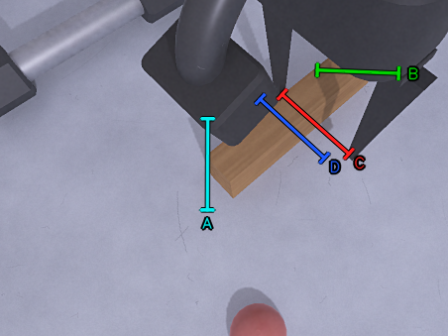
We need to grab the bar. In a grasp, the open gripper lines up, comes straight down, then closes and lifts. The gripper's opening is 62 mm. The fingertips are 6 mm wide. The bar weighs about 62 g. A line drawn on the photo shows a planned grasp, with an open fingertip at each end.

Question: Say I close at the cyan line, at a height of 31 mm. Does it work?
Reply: No
